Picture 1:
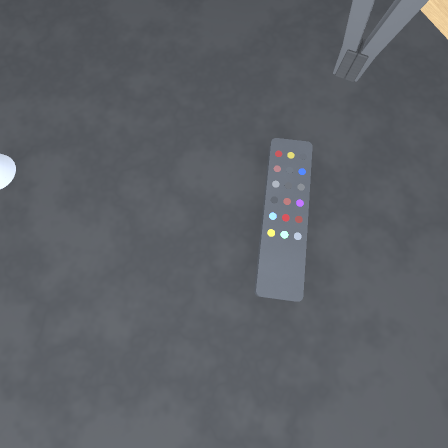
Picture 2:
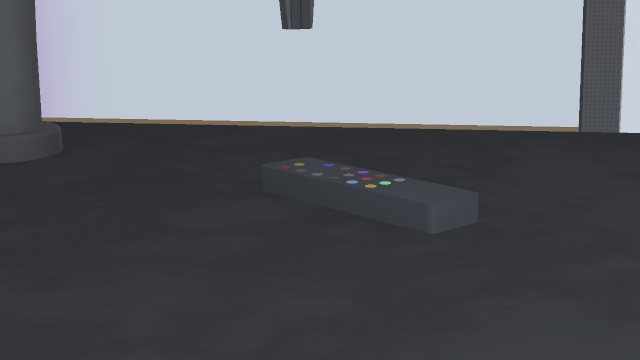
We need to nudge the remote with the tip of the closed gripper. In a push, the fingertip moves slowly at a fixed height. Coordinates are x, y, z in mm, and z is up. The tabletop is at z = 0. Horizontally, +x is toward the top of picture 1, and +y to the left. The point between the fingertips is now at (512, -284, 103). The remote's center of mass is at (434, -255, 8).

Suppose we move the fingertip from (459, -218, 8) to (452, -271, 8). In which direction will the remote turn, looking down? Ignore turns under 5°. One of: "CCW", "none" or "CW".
CW
